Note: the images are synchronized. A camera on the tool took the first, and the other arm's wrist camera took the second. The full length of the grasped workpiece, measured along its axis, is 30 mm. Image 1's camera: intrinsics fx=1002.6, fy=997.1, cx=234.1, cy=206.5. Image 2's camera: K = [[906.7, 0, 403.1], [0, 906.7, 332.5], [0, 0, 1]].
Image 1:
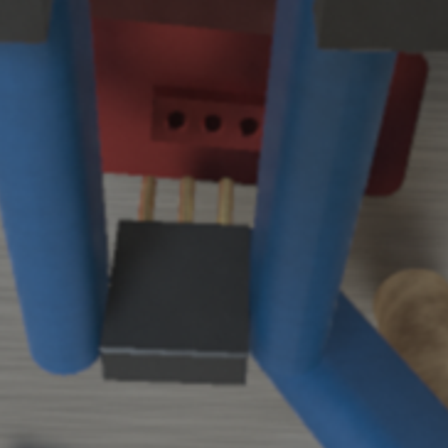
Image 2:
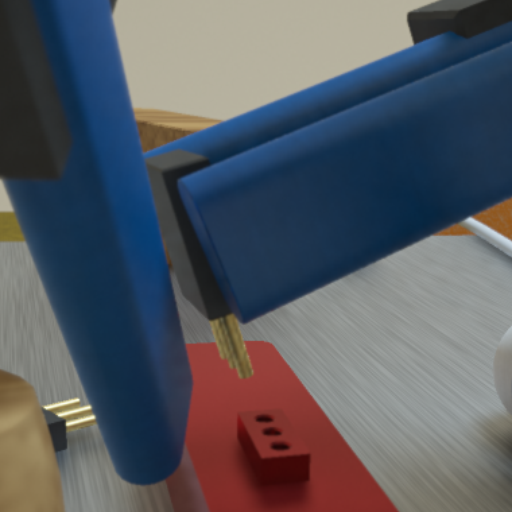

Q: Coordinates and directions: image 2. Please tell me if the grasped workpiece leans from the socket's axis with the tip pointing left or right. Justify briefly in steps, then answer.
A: Tip at [236, 365]
30 mm back along its center line: [171, 159]
If it were straight, that would be at [239, 151]
The difference has a component of 67.6 px left
At about 7.79 px/mm, that's 67.6 / 7.79 = 8.7 mm
Its back end leans asin(8.7 / 30) = 17° that way, so its tip points right
=> Right
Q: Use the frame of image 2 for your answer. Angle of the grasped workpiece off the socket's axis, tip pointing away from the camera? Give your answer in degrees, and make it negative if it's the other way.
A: 2
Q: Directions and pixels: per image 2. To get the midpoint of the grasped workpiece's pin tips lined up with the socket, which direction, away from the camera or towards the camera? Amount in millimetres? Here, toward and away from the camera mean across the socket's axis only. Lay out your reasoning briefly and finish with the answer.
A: Image 2: tip at [236, 365], socket at [272, 431]
Image 1: tip at [187, 182], socket at [212, 124]
Let g be the gap along the axis, d the offset away from image 2's camera, and s the offset to the right in image 2
s ≈ -5.2 mm
In image 2 it looks 9.3 mm out along the axis: 0.92 g + 0.39 d + 0.01 s = 9.3
In image 1 it looks -3.7 mm across the axis (right is positive): -0.93 d + 0.36 s = -3.7
Solving: g = 9.3 mm, d = 2.0 mm
=> Towards, 2.0 mm
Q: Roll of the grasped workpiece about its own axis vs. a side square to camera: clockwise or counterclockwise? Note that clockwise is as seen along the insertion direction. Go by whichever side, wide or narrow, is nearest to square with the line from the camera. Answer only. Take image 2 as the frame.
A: Counterclockwise
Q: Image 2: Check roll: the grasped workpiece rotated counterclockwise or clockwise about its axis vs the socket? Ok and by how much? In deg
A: Counterclockwise, 5 deg
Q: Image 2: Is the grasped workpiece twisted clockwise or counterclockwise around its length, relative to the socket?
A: Counterclockwise
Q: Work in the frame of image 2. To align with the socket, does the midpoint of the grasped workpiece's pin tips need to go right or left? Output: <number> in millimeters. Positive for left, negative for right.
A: -5.2
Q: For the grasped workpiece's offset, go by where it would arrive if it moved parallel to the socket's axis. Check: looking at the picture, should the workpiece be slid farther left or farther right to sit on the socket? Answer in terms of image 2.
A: Farther right
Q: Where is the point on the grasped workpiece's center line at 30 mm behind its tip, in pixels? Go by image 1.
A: [174, 368]
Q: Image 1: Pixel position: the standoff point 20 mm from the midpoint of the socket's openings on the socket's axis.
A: [216, 191]
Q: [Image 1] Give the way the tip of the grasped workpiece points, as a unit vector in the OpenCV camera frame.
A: [0.02, -0.71, 0.70]
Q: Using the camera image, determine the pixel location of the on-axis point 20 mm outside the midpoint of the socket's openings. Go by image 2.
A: [275, 297]
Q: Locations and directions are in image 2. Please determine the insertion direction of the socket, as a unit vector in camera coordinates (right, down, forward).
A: [-0.06, 0.96, 0.28]
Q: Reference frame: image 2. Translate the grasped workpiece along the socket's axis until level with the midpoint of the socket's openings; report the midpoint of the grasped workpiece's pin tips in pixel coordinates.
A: [236, 426]
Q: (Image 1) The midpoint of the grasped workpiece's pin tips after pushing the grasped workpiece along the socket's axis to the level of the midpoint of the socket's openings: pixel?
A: [187, 152]
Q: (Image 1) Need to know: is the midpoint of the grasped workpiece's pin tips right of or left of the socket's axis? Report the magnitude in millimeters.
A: Left, 3.6 mm
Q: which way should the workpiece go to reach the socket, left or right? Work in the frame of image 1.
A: right
